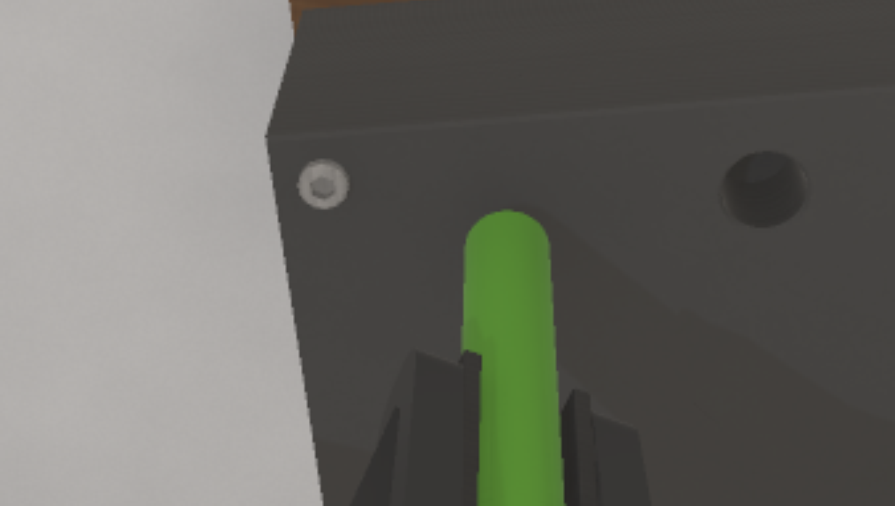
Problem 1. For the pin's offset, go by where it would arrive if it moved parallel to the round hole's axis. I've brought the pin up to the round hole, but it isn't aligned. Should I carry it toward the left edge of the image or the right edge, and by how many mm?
The right edge, 27 mm
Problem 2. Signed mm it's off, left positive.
27 mm
